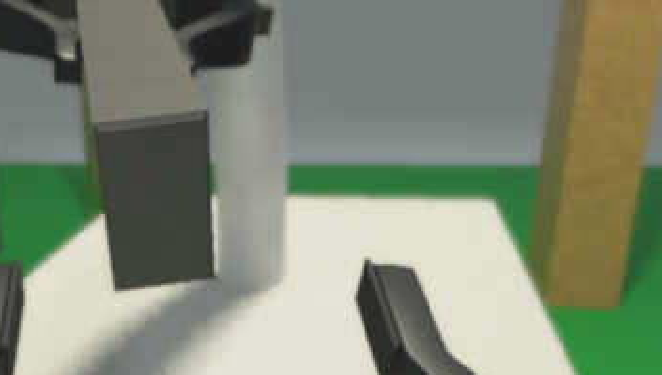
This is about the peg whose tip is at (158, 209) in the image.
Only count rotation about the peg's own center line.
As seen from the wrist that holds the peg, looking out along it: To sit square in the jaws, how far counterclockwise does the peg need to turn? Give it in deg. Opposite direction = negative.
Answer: 12

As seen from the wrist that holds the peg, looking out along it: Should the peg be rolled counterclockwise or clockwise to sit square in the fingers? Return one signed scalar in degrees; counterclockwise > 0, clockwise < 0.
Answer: 12

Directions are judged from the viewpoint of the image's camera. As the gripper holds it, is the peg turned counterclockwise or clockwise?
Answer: counterclockwise

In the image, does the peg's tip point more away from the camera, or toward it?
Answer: toward

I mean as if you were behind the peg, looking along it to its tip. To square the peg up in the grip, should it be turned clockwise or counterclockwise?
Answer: counterclockwise
